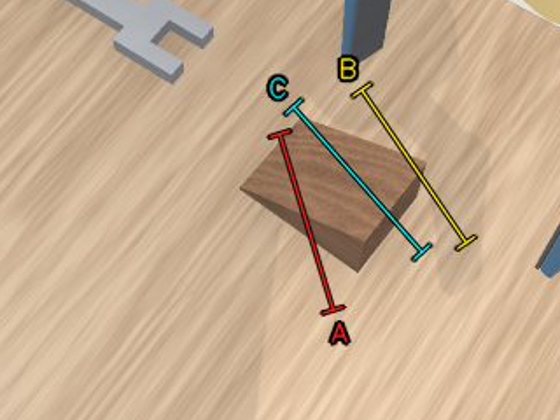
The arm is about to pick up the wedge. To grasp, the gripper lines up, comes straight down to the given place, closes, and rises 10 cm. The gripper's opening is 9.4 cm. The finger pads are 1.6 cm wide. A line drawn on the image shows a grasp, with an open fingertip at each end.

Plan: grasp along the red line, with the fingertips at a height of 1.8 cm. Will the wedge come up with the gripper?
No
